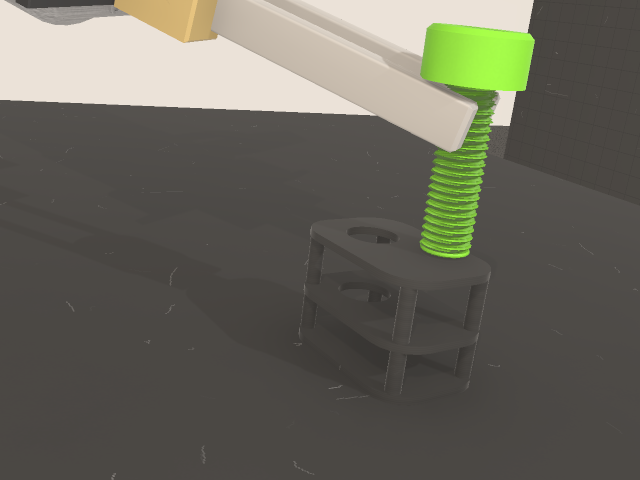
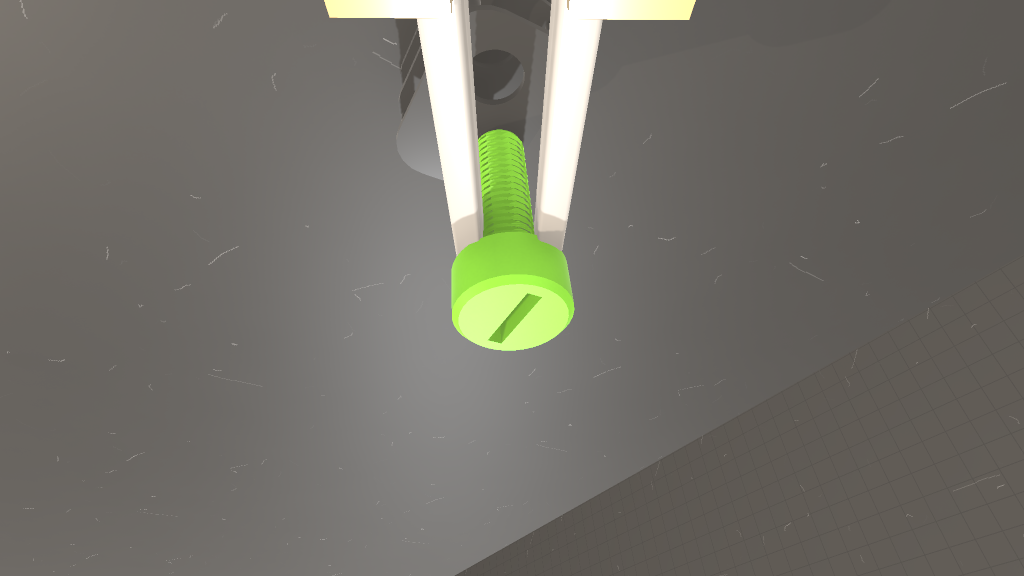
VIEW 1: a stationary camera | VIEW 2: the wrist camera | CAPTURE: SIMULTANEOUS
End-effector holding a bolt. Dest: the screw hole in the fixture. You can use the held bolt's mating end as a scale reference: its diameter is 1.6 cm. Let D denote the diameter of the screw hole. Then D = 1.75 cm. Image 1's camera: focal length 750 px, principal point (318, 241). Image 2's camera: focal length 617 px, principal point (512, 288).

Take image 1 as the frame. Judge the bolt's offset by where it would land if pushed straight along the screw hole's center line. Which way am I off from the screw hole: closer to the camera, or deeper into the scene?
Closer to the camera.
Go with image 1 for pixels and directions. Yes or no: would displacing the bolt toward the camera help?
No
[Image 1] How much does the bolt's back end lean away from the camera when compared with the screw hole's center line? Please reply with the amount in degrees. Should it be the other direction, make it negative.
-0.7
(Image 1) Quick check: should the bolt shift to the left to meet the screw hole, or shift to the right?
It should shift to the left.
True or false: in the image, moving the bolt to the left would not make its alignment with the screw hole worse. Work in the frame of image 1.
True
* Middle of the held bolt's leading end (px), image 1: (444, 250)
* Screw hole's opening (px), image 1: (372, 234)
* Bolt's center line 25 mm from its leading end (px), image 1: (457, 172)
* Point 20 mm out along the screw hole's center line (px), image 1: (381, 175)
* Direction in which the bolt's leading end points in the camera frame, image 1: [-0.10, 0.94, 0.31]
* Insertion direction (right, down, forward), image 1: [-0.11, 0.95, 0.30]
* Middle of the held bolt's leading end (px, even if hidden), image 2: (498, 149)
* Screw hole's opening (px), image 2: (494, 78)
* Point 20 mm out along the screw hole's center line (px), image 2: (499, 120)
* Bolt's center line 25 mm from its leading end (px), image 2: (503, 203)
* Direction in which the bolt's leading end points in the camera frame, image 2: [-0.07, -0.77, 0.63]
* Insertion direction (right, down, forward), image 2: [-0.09, -0.77, 0.63]
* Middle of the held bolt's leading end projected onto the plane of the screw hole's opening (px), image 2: (498, 147)
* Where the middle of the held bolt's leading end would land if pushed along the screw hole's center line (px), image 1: (443, 253)
